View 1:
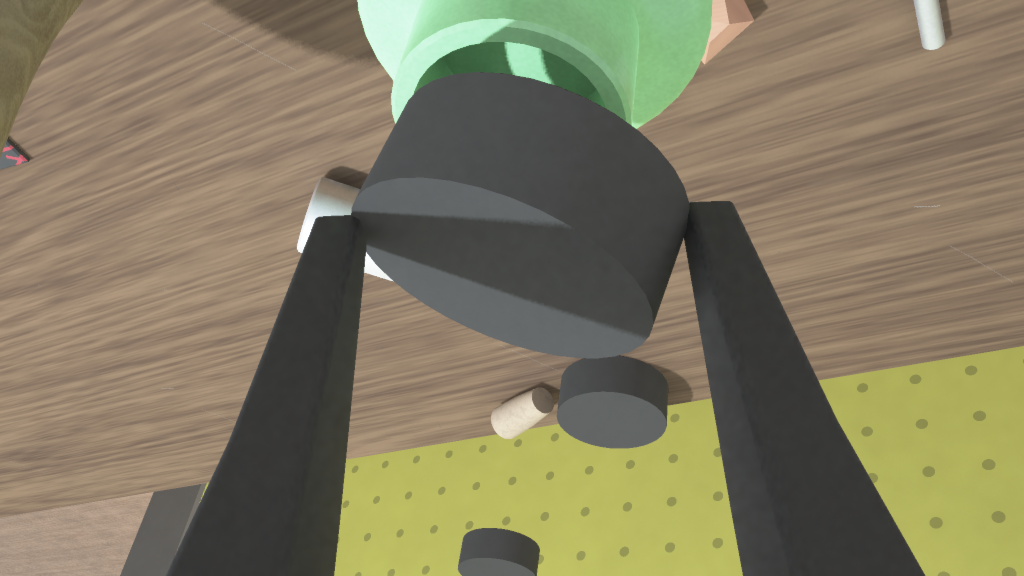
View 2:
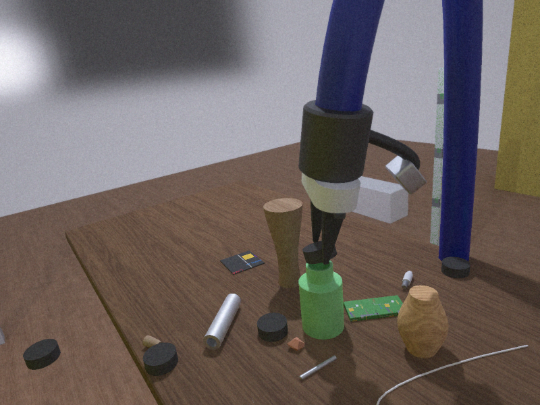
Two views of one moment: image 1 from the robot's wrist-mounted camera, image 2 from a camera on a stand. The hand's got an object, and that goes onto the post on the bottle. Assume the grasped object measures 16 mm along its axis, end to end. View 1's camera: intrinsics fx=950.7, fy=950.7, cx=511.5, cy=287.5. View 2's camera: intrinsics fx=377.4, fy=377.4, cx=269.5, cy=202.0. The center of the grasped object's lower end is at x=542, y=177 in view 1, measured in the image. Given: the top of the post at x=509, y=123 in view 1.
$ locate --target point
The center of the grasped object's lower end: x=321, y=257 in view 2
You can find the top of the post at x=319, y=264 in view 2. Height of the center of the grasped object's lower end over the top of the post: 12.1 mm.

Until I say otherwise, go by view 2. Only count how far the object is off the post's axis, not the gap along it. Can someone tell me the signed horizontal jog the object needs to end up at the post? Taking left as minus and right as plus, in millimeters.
-3 mm
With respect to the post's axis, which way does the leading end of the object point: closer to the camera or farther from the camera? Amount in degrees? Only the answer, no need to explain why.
closer, 11°
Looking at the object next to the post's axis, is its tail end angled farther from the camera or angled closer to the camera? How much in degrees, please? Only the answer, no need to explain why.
farther, 11°
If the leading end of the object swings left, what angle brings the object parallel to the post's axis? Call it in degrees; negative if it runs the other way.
13
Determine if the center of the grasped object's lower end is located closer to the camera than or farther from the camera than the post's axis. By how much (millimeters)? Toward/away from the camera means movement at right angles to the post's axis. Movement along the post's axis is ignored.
closer, 5 mm
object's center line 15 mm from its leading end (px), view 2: x=317, y=246
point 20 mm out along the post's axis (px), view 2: x=318, y=249
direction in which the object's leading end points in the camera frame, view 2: [0.31, 0.94, 0.12]
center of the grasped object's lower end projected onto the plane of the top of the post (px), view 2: x=322, y=266
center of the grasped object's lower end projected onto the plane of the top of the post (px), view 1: x=552, y=115
